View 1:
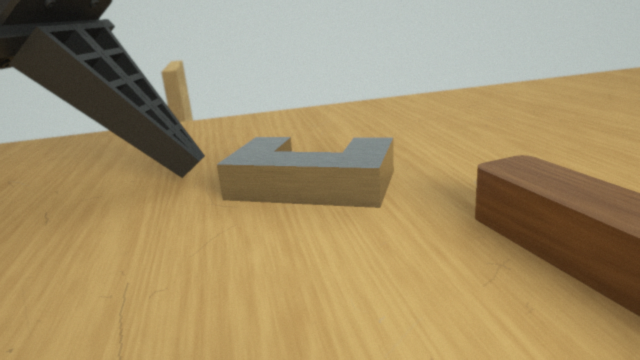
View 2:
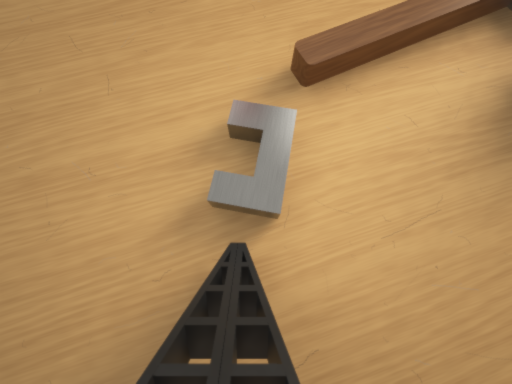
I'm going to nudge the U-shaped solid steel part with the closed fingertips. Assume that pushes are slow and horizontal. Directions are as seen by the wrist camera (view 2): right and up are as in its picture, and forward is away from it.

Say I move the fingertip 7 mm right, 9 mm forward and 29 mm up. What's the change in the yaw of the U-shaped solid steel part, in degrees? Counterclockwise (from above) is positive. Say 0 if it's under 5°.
0

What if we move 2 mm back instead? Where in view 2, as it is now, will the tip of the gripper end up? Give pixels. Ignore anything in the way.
(238, 253)

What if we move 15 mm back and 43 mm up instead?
(236, 178)
